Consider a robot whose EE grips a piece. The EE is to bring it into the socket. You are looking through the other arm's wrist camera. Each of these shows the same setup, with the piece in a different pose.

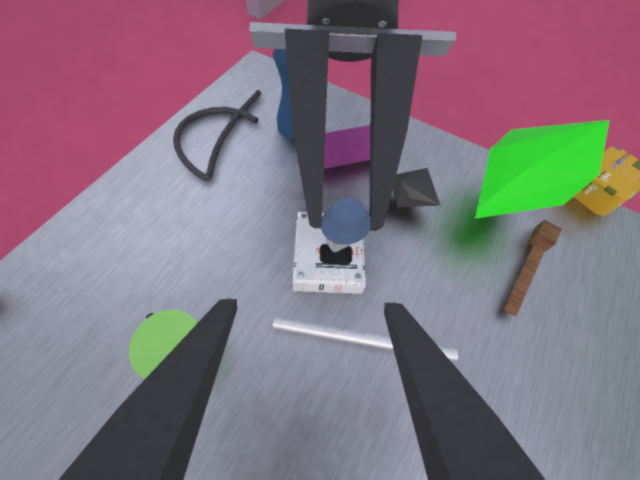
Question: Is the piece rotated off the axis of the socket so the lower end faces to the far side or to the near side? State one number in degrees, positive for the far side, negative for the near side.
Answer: 2
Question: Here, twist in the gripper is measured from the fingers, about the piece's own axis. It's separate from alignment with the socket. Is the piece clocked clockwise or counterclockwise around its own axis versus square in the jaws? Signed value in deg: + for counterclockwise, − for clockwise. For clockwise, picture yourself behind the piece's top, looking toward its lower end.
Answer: 31
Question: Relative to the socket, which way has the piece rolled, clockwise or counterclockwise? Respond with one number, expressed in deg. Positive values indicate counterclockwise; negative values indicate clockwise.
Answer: 31
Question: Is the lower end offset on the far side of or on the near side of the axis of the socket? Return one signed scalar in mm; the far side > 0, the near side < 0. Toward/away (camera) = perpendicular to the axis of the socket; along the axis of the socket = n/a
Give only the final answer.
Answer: -1.5
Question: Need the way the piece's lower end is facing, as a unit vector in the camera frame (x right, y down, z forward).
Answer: [-0.03, 0.45, 0.89]

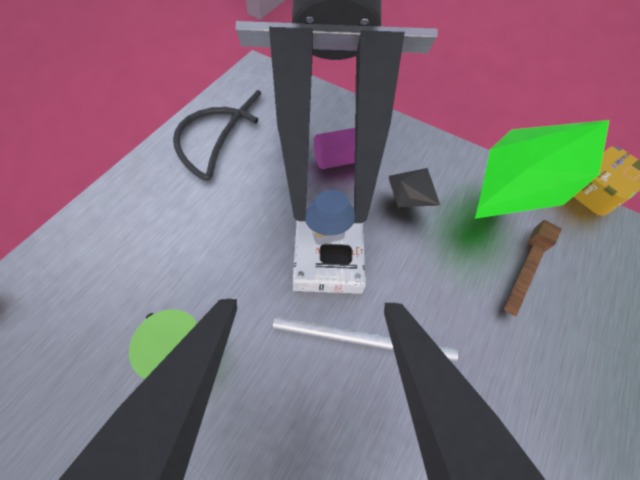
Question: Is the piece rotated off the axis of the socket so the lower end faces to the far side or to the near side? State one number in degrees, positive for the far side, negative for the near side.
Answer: -2
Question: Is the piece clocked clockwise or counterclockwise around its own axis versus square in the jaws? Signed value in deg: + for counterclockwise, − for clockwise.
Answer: 17
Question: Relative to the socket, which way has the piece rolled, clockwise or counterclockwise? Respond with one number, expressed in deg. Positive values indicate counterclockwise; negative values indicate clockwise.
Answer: 17
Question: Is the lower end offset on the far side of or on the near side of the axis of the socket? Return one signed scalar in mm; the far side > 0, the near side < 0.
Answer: 0.6
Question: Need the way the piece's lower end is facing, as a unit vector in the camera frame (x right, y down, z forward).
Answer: [-0.02, 0.52, 0.85]
